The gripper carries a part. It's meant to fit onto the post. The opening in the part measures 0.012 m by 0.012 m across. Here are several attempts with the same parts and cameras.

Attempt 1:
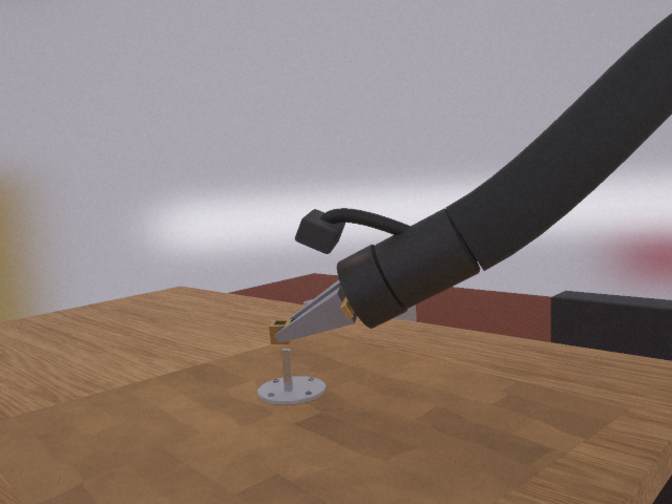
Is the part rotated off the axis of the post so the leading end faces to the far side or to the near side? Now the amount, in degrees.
far side, 5.6°
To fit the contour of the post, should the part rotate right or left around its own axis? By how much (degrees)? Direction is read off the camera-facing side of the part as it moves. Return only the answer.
right, 7.5°
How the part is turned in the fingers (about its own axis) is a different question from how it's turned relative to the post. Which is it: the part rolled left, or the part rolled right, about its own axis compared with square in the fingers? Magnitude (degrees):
left, 0.1°
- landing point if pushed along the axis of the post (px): (282, 348)

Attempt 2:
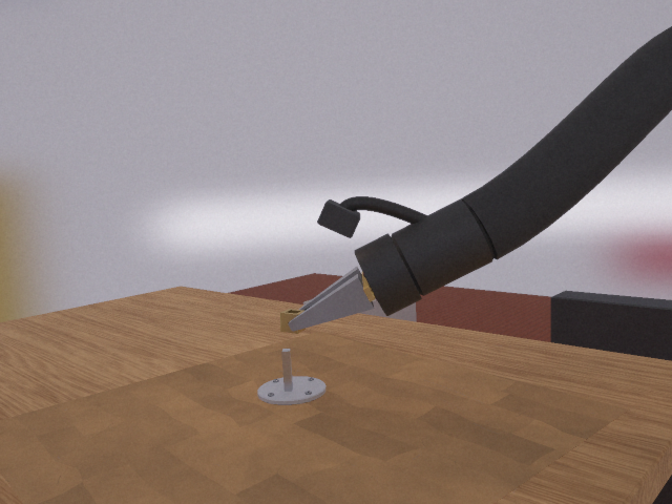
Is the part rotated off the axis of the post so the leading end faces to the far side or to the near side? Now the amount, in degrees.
far side, 0.5°
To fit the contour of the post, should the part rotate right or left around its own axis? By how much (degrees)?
right, 20.8°
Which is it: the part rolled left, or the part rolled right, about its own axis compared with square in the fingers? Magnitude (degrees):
left, 20.8°
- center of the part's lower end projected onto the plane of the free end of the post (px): (294, 349)

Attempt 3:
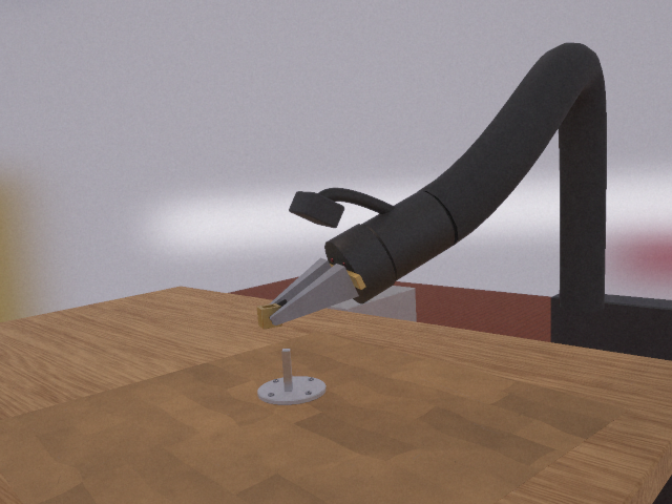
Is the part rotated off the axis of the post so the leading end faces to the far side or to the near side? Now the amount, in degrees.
near side, 1.4°
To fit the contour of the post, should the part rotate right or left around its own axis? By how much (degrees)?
left, 22.6°
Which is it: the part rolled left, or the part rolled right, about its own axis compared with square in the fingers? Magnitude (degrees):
0.0°
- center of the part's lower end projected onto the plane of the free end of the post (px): (272, 355)

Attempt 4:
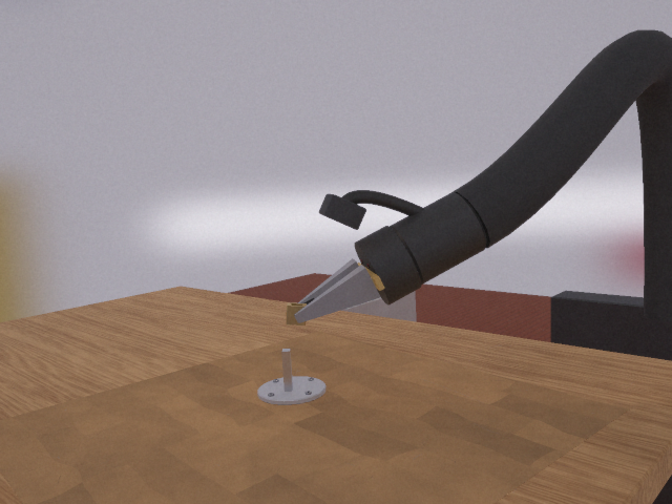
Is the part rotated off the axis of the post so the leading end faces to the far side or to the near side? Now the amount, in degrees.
near side, 3.5°
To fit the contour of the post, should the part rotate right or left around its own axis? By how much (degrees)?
left, 2.7°
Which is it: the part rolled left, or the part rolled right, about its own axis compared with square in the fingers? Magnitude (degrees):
left, 7.9°
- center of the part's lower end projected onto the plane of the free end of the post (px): (297, 347)

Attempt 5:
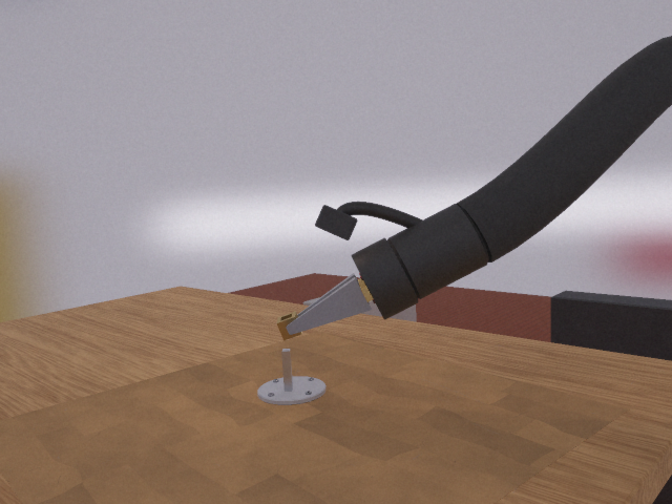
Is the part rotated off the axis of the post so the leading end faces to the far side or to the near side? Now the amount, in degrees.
far side, 3.0°
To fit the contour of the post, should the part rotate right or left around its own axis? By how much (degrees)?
left, 1.3°
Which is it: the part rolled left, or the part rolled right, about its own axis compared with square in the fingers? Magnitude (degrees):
left, 2.1°
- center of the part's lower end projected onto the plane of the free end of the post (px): (294, 349)

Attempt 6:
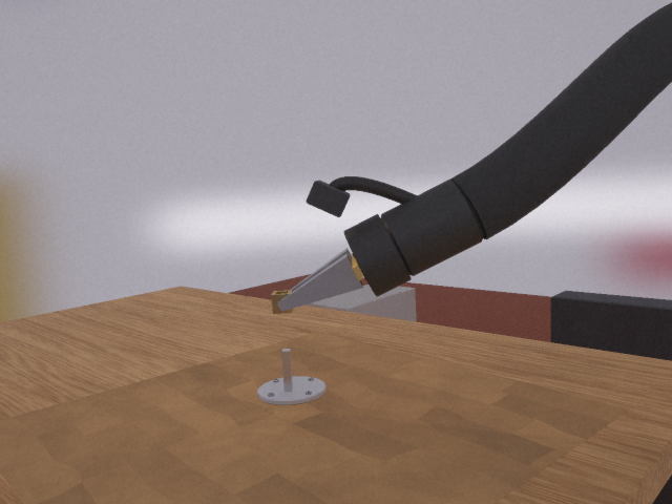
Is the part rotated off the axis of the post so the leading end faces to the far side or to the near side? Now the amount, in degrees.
0.0°
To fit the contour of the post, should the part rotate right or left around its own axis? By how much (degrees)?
0.0°
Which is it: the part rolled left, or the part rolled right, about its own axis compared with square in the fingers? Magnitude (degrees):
0.0°
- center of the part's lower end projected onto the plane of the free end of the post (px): (285, 349)

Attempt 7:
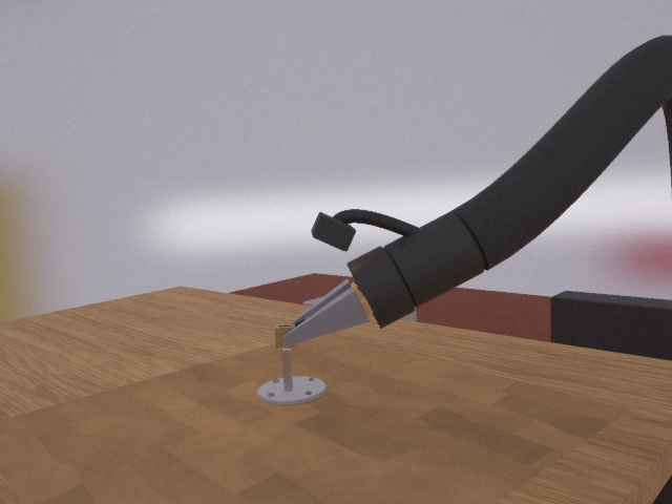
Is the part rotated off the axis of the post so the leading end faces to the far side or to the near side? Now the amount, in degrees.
near side, 5.9°
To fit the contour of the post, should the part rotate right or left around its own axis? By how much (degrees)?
left, 5.9°
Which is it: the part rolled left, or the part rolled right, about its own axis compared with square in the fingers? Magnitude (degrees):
0.0°
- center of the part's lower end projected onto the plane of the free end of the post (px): (286, 353)

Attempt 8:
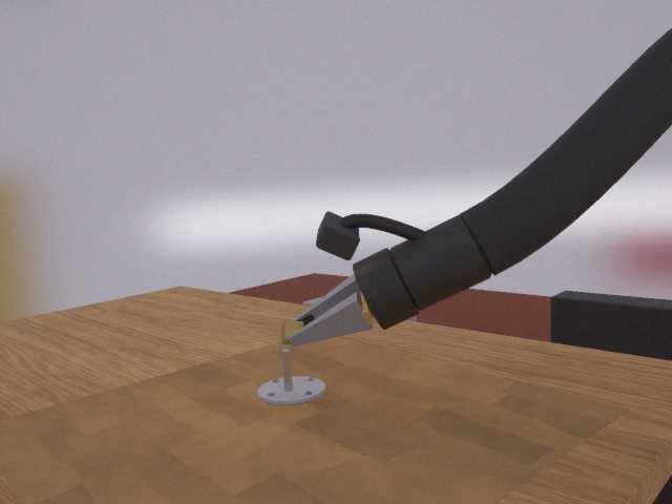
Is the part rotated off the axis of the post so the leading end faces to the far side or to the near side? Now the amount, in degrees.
near side, 30.7°
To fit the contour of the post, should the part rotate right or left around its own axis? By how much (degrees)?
left, 19.4°
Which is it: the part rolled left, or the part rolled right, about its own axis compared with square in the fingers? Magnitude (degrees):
right, 18.3°
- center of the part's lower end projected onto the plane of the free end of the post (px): (293, 348)
